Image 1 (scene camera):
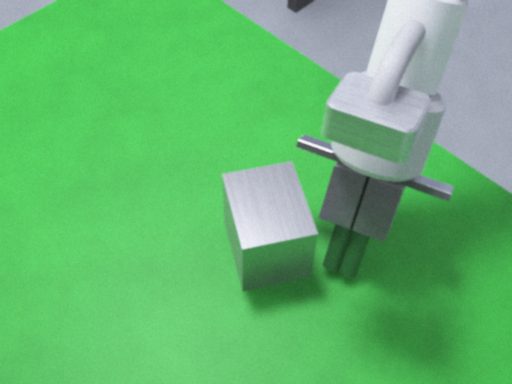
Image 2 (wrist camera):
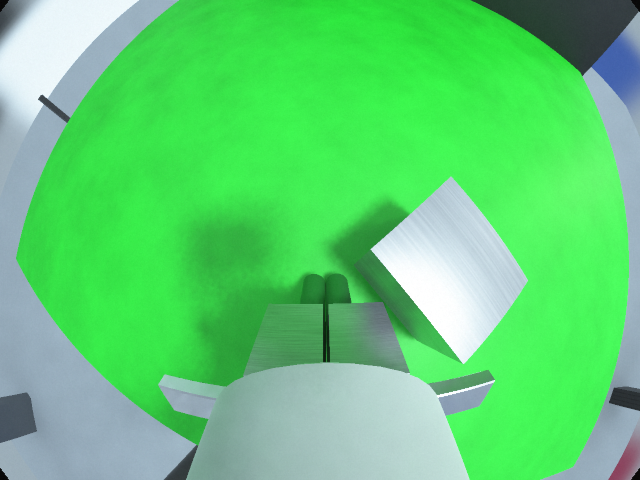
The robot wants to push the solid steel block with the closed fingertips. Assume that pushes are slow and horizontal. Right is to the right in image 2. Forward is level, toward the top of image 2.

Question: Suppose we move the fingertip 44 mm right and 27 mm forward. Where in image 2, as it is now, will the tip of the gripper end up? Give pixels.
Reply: (398, 238)

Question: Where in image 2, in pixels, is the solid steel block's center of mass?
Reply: (434, 273)

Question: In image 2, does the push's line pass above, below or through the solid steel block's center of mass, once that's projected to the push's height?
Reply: Above it

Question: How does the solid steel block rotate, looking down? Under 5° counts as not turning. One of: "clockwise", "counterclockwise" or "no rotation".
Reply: clockwise

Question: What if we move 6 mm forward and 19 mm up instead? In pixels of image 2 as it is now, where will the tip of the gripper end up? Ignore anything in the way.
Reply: (325, 271)

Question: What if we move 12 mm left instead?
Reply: (304, 284)

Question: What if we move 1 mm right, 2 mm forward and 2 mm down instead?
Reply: (326, 280)
